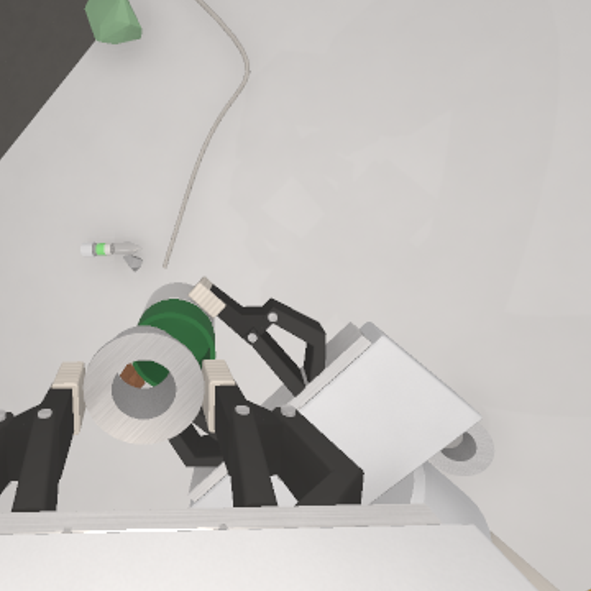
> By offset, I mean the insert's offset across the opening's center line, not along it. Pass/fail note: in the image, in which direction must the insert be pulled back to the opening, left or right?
Right

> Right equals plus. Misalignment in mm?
-12.1 mm

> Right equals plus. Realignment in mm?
12.1 mm

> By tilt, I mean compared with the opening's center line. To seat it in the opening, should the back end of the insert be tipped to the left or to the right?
left

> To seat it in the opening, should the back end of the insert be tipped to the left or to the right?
left

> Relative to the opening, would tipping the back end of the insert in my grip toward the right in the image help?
No

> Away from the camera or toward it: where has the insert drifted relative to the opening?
Away from it

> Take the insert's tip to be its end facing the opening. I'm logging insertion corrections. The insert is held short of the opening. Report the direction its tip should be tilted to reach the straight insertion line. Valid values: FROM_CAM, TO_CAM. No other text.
TO_CAM
